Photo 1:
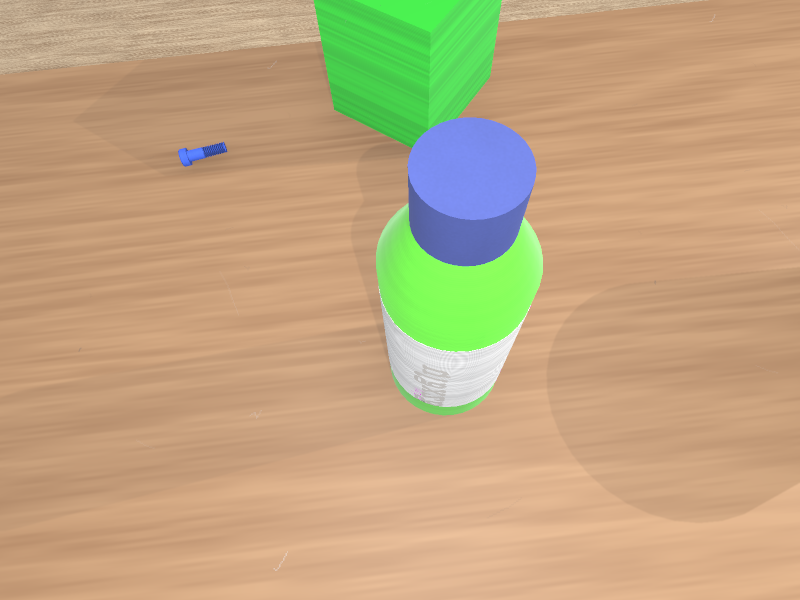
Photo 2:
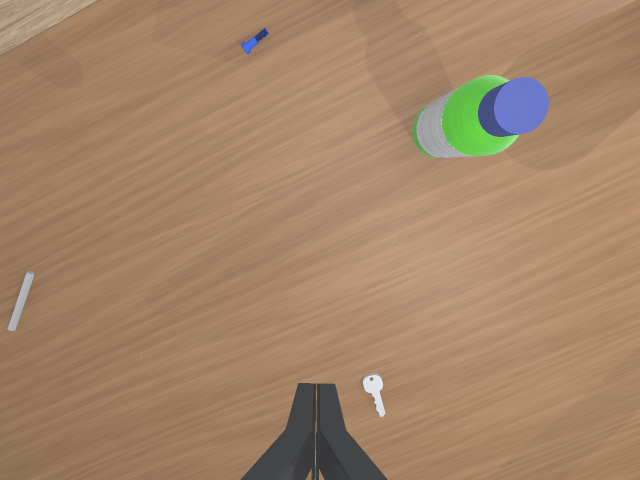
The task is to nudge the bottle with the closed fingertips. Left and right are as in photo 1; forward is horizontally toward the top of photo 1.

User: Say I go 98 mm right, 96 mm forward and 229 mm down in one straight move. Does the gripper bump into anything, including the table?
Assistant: Yes.
